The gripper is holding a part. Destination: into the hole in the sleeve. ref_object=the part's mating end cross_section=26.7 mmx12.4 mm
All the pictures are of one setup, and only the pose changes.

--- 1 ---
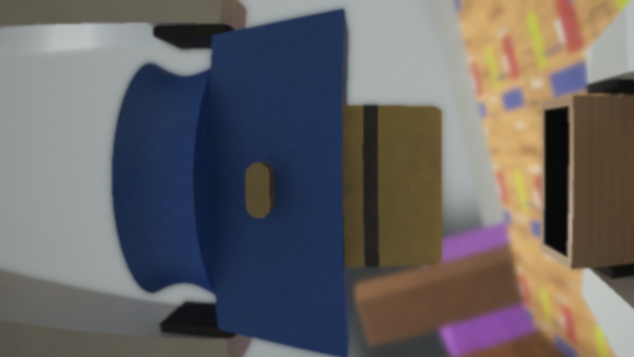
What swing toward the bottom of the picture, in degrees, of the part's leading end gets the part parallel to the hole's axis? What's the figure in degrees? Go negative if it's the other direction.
0
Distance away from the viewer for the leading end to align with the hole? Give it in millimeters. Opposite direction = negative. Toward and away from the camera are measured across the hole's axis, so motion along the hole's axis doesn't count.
0
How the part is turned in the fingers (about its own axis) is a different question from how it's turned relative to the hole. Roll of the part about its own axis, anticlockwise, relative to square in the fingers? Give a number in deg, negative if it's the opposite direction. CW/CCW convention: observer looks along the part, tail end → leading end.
0
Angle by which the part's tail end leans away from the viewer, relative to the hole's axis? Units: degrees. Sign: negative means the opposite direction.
0
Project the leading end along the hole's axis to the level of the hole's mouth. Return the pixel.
(555, 180)

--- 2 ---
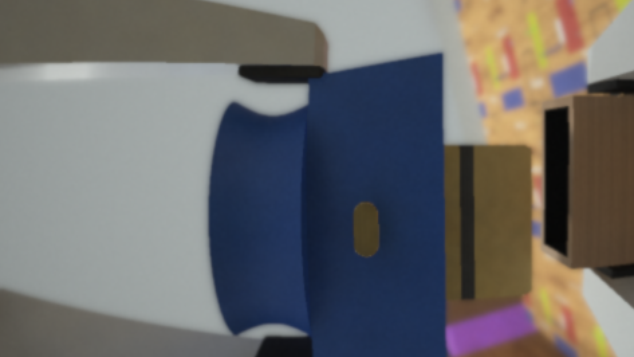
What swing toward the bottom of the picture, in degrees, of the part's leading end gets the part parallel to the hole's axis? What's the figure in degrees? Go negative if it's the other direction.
0
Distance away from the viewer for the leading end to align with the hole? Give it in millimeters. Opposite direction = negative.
-2
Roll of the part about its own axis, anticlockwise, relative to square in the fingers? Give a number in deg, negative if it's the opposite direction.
6
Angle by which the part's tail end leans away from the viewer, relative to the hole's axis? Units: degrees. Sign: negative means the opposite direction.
0
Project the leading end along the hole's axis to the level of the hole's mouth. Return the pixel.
(553, 216)

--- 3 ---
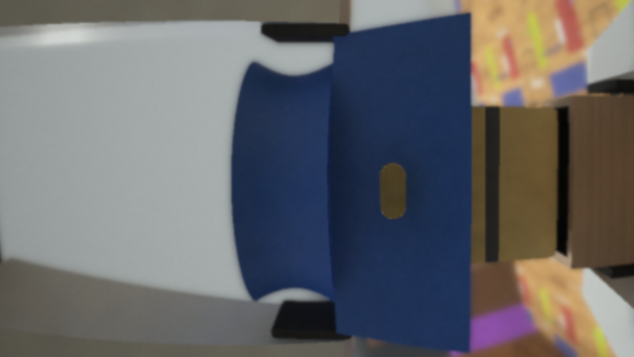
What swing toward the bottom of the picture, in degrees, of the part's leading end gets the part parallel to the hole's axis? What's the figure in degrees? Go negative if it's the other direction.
0
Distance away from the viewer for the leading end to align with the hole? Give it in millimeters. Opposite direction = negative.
0
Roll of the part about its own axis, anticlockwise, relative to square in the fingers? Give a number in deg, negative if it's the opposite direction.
5
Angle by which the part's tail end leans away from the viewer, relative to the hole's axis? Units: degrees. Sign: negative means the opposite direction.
0
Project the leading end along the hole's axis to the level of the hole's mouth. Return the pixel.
(555, 180)

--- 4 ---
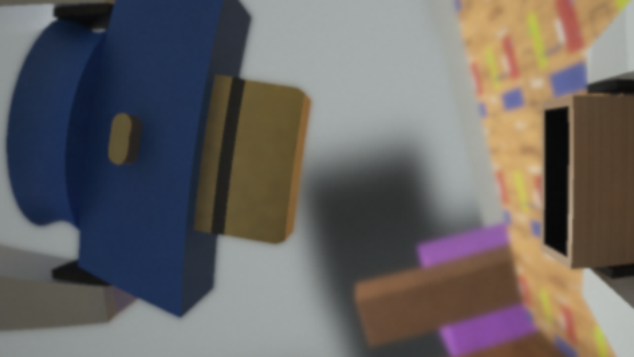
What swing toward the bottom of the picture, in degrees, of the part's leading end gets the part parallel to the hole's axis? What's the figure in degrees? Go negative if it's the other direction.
-8
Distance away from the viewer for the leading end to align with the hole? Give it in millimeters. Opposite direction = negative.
-2
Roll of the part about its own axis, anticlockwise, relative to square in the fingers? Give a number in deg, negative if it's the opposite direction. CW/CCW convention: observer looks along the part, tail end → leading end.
2
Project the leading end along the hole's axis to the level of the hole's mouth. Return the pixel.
(552, 165)

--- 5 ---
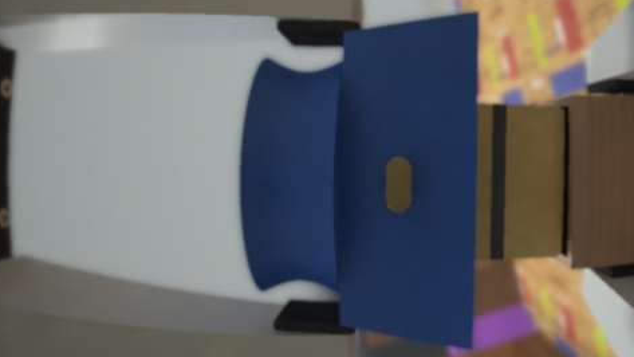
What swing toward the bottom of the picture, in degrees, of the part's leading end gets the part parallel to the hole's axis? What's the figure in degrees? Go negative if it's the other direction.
-1
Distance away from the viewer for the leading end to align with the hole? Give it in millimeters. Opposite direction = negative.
0
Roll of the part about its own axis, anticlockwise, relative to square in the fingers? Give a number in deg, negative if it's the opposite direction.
0
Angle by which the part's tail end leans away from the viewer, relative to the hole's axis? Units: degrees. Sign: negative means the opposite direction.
3
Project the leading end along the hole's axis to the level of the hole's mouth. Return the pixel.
(556, 180)

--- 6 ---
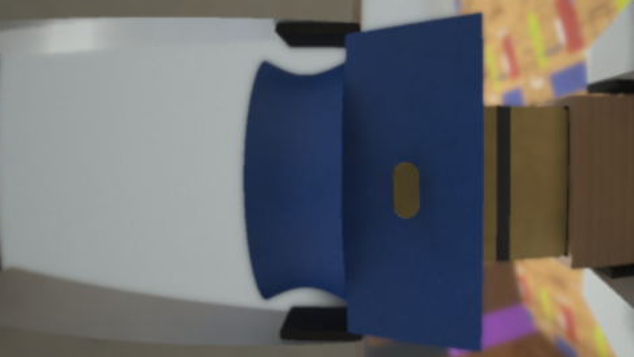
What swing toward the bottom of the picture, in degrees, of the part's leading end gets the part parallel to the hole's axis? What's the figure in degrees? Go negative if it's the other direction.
0
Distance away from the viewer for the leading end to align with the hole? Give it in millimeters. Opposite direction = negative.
0
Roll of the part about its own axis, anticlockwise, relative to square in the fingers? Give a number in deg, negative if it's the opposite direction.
0
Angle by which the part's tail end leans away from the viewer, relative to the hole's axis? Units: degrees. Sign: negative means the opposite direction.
0
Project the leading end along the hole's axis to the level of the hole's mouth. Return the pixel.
(555, 179)

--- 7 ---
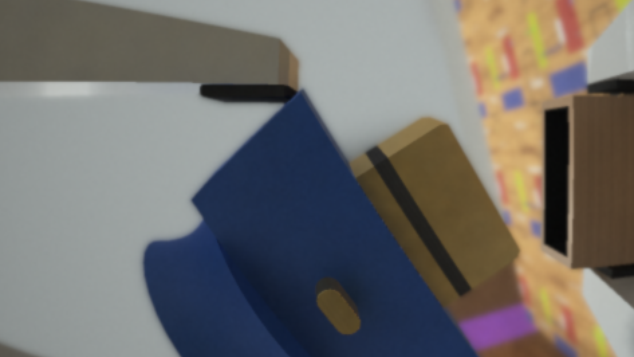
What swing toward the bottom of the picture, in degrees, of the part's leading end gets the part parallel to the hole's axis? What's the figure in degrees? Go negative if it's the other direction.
32
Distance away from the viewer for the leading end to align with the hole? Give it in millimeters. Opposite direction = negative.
4
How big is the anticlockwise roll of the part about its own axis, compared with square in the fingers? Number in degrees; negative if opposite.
-9
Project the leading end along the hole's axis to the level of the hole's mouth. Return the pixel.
(564, 180)

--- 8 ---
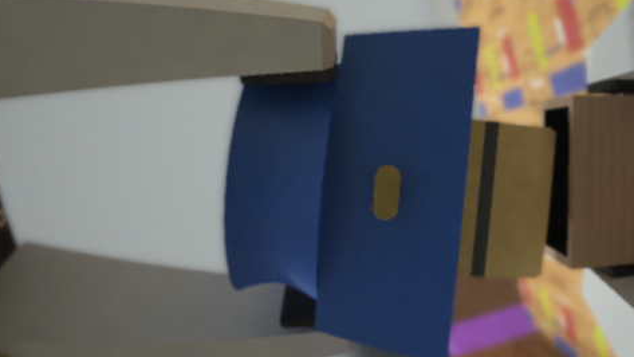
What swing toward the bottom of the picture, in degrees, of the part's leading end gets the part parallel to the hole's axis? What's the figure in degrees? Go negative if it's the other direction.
-6
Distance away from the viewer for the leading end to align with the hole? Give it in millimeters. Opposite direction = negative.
-1
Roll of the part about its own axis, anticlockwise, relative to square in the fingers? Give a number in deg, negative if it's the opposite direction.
25
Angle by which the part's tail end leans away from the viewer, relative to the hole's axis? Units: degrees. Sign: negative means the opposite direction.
-1
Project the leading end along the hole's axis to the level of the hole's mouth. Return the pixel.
(554, 200)
